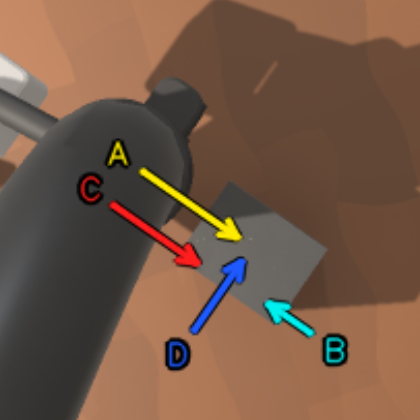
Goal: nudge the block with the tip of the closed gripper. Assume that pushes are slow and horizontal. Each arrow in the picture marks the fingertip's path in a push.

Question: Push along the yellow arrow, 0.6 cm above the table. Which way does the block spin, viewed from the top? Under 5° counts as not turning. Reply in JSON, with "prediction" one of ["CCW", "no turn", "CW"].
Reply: {"prediction": "no turn"}
